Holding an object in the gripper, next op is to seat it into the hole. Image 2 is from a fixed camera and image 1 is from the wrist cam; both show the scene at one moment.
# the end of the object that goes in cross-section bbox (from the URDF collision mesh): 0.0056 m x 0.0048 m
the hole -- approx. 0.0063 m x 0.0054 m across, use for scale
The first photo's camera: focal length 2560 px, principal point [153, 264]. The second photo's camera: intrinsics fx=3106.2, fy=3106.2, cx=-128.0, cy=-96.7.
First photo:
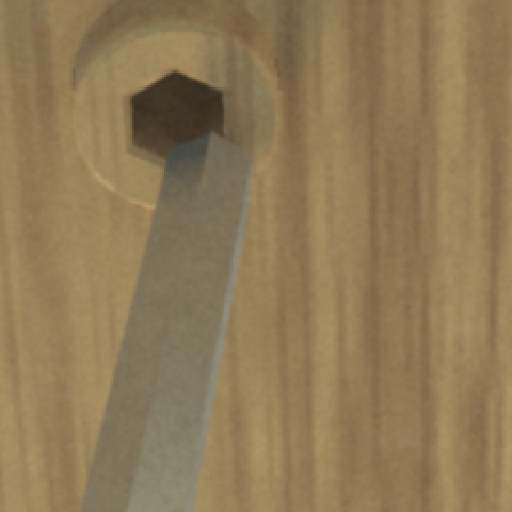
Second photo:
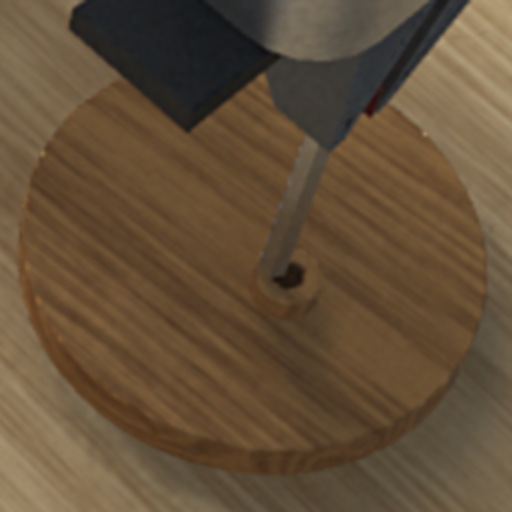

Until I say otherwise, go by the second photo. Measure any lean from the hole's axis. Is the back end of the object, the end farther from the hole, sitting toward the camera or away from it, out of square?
Away from it
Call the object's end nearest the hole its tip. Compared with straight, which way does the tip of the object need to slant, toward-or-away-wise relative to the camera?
Away from the camera
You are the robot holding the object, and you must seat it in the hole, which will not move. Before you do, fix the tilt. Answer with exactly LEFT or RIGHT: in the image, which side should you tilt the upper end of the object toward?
LEFT
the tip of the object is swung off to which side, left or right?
left
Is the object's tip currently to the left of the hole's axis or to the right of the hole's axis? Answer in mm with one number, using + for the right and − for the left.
-3.1
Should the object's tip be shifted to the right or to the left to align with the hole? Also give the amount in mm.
Right, 3.1 mm
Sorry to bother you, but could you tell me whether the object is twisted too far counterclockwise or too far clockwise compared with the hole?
Clockwise
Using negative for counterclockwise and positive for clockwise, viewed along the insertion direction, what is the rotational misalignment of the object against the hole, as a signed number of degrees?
+4.0°
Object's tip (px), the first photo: [210, 171]
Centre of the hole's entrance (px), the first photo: [177, 121]
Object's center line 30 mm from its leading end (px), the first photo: [146, 467]
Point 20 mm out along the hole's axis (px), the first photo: [188, 294]
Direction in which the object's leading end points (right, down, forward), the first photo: [0.12, -0.51, 0.85]
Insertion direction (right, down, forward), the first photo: [-0.02, -0.49, 0.87]
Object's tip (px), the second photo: [272, 266]
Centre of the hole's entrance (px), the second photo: [288, 273]
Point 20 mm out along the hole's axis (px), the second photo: [306, 212]
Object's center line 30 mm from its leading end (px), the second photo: [312, 157]
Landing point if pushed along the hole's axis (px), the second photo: [271, 271]
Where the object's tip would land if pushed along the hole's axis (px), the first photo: [209, 159]
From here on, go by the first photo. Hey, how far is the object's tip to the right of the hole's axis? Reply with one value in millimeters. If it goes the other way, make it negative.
1.7
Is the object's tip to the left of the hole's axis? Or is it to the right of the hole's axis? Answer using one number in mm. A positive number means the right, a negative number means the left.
1.7
